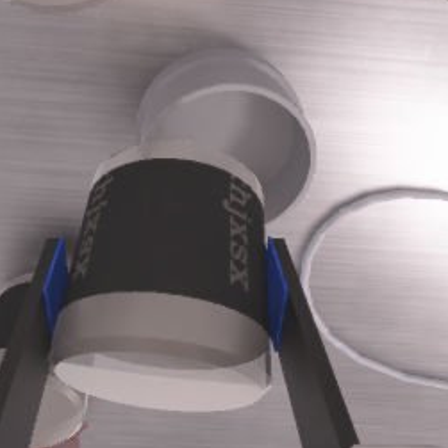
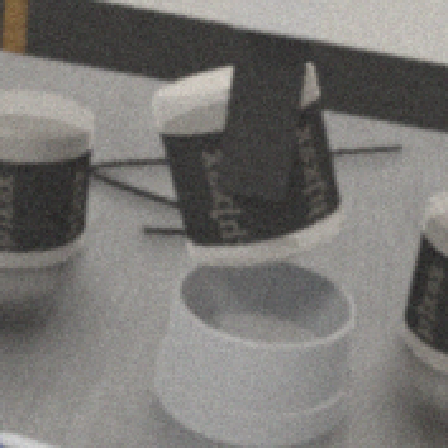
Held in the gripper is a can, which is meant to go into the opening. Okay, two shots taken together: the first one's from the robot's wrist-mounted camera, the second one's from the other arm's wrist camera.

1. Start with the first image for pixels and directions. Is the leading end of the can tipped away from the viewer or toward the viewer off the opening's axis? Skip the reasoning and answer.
toward

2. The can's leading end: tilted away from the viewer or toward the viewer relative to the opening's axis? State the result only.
toward

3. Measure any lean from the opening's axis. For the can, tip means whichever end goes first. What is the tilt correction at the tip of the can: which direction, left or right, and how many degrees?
Left, 9°

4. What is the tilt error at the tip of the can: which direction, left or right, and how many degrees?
Right, 9°

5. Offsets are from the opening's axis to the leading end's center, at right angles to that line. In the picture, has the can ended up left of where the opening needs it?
Yes

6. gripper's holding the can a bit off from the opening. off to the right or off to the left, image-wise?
to the left
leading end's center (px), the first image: (177, 192)
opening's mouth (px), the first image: (227, 168)
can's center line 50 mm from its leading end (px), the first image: (157, 381)
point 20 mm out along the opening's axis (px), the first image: (236, 205)
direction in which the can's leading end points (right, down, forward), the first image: [0.10, -0.76, 0.64]
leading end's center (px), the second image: (269, 240)
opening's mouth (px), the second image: (266, 297)
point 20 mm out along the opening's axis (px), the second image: (276, 235)
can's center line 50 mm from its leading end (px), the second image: (232, 79)
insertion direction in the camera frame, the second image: [-0.18, 0.93, 0.34]
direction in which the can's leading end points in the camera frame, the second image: [0.19, 0.95, 0.25]
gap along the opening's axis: 10.9 mm
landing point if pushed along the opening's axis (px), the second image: (264, 272)
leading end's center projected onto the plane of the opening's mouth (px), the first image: (176, 173)

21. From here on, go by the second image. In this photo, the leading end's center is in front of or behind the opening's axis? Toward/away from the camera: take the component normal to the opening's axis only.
behind

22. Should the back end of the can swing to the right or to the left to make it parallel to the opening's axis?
right

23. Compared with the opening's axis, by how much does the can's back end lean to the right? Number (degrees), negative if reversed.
-21

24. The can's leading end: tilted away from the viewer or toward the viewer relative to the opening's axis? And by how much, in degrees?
toward, 6 deg
